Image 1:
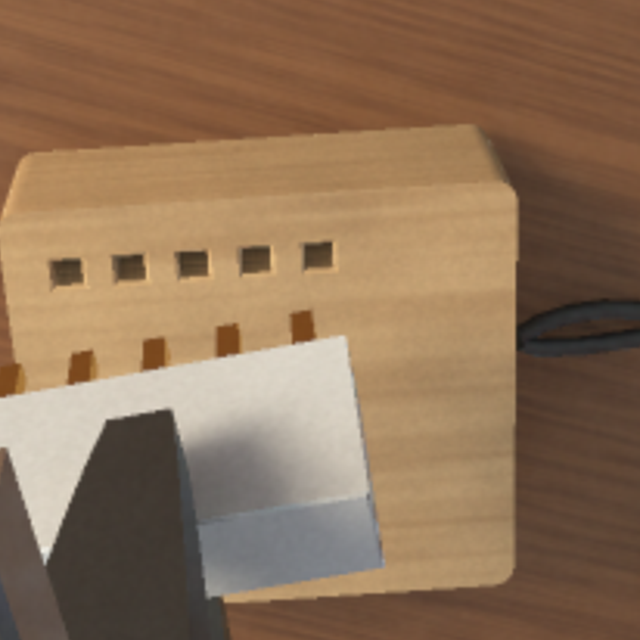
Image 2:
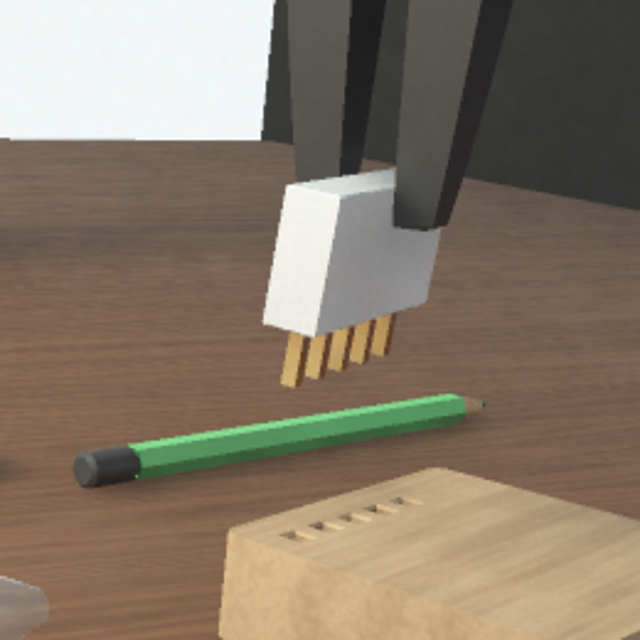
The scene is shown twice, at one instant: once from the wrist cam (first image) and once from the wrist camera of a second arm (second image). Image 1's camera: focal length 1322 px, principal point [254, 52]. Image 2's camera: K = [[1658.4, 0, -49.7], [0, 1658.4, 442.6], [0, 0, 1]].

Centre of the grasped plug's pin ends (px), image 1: [157, 347]
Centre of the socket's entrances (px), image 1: [193, 266]
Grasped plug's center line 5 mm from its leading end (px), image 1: [155, 376]
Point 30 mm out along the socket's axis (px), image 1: [188, 406]
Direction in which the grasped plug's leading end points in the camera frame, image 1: [-0.03, -0.42, 0.91]
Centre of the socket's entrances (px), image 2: [354, 518]
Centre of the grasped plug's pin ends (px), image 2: [337, 368]
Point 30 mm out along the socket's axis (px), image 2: [375, 343]
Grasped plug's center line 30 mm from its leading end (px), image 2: [372, 188]
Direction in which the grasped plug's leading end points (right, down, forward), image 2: [-0.11, 0.94, 0.33]
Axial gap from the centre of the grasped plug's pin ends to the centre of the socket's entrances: 25.3 mm
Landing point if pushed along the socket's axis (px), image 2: [320, 514]
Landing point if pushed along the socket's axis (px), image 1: [165, 236]
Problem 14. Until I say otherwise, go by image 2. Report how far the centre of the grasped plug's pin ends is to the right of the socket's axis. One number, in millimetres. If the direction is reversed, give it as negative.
-5.5
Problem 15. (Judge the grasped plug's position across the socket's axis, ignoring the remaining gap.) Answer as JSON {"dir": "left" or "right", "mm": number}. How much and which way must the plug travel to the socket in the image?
{"dir": "right", "mm": 5.5}
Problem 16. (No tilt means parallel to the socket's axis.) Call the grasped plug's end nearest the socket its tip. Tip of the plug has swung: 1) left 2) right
1
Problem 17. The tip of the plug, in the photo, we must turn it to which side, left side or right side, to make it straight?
right
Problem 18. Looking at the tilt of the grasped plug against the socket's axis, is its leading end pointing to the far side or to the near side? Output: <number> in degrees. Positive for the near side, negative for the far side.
-3
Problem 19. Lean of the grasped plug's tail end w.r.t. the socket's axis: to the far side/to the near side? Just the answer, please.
Near side
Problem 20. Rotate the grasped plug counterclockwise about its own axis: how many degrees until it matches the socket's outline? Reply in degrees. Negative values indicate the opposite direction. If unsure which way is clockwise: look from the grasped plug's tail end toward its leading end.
-8
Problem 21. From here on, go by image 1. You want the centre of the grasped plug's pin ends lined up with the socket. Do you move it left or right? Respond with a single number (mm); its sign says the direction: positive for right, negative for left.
+3.8
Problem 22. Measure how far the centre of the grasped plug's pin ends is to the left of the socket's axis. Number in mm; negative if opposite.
+3.8
